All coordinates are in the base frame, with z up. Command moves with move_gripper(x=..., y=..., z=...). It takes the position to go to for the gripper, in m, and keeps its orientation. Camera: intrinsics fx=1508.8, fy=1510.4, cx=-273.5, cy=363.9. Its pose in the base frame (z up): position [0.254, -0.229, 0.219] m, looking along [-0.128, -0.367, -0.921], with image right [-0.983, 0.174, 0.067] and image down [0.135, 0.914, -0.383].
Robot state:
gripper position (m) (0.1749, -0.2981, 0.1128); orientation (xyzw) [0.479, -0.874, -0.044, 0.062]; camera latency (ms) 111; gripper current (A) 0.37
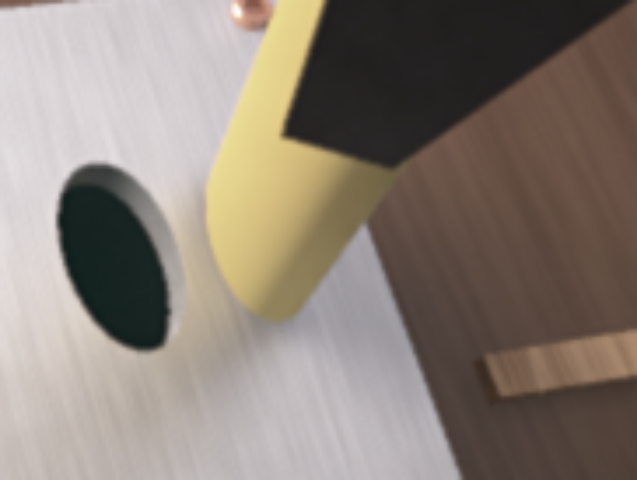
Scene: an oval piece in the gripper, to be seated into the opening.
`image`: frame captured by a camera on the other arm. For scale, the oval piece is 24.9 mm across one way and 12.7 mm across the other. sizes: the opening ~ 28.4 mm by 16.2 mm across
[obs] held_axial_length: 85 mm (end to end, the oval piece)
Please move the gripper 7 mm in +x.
move_gripper(x=0.1819, y=-0.2981, z=0.1128)

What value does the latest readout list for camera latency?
111 ms
